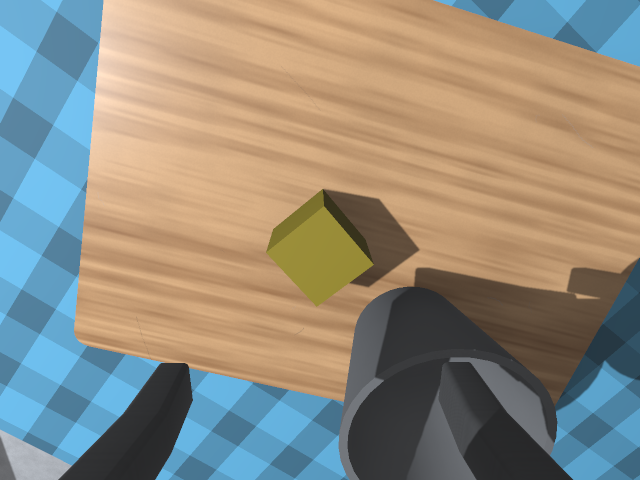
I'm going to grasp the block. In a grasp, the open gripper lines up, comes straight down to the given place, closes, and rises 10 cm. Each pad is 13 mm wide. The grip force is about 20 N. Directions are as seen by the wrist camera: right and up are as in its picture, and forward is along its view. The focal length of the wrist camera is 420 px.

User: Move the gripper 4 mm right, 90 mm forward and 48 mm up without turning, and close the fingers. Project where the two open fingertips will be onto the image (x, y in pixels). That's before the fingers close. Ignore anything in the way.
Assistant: (255, 221) and (394, 221)

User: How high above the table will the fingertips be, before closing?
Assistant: 9 mm

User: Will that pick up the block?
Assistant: No.

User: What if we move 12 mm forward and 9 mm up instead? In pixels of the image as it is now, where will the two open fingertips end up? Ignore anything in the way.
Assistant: (203, 340) and (428, 340)

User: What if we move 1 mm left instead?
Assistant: (188, 383) and (438, 382)
